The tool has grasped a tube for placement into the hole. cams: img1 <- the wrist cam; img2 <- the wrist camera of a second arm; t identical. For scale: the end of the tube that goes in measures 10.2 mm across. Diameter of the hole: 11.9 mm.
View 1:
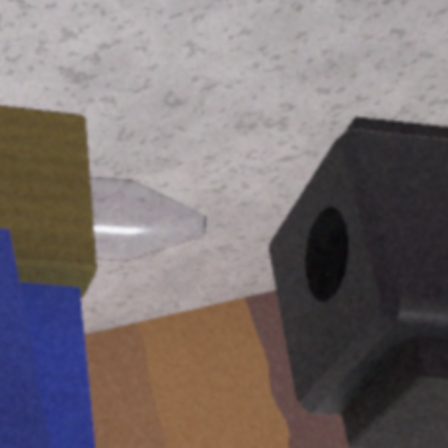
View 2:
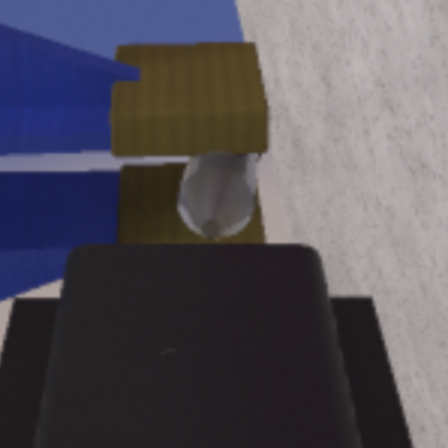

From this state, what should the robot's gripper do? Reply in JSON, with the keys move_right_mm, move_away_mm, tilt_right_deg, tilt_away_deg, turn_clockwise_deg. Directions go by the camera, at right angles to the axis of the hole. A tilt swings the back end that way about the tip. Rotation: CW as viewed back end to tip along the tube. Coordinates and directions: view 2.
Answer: {"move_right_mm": -1.7, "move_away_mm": 1.3, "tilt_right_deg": -5, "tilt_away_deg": -10, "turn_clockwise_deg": 0}
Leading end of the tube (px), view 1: [204, 225]
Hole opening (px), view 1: [325, 254]
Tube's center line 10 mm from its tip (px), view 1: [122, 220]
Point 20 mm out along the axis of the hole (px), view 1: [169, 240]
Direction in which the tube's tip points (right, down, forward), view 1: [0.99, 0.07, -0.09]
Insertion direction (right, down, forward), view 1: [0.99, 0.09, 0.11]
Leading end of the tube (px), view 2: [211, 229]
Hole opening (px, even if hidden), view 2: [200, 316]
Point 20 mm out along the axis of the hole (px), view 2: [197, 220]
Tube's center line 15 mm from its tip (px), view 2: [218, 187]
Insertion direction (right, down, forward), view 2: [0.05, 0.34, -0.94]
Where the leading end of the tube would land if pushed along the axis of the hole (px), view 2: [214, 305]
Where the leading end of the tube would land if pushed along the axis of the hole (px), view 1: [328, 237]
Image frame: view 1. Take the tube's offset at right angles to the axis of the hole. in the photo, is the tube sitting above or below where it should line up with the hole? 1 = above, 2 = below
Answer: 1
